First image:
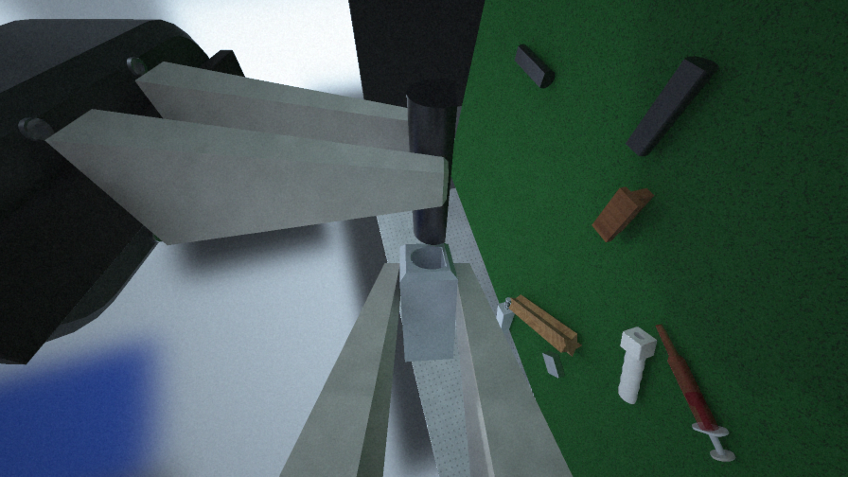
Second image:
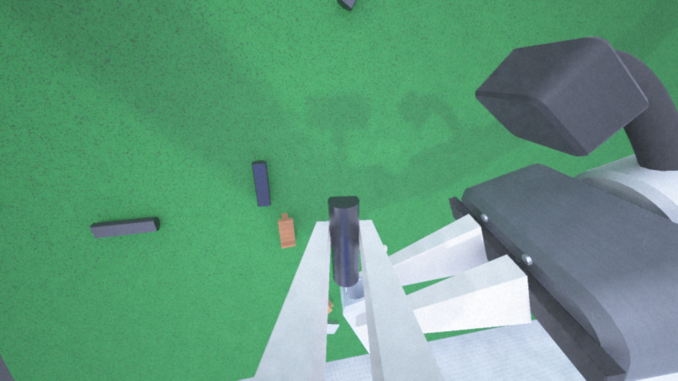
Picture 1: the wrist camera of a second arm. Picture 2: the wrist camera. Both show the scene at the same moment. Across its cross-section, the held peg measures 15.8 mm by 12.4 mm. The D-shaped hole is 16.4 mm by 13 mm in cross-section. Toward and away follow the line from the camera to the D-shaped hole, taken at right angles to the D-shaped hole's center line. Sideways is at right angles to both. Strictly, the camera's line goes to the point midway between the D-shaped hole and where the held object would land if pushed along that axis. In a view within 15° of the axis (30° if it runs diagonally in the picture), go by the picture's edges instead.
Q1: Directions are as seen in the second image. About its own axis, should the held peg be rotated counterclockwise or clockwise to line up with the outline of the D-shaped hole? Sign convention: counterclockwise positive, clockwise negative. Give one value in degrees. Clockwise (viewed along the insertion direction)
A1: +5
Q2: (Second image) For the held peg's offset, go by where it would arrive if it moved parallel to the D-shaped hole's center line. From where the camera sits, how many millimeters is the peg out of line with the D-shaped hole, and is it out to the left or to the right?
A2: 3.4 mm, to the left
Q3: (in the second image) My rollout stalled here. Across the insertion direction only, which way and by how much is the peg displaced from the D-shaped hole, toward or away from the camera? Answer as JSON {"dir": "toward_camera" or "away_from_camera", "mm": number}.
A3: {"dir": "away_from_camera", "mm": 2.1}
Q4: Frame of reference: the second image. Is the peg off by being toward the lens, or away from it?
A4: Away from the lens, 2.1 mm.
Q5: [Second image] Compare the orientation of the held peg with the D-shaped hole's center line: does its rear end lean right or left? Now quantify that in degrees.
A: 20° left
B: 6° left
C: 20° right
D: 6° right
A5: C
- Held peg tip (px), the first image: (433, 229)
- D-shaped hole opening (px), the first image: (431, 256)
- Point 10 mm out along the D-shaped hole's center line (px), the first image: (431, 234)
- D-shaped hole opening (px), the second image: (358, 286)
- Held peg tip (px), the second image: (346, 276)
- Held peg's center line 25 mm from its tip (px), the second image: (344, 243)
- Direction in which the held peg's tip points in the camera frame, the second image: [0.04, 0.89, 0.45]
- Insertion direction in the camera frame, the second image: [0.40, 0.81, 0.42]
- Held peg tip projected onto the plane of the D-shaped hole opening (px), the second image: (352, 287)
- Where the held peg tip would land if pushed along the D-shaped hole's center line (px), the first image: (433, 251)
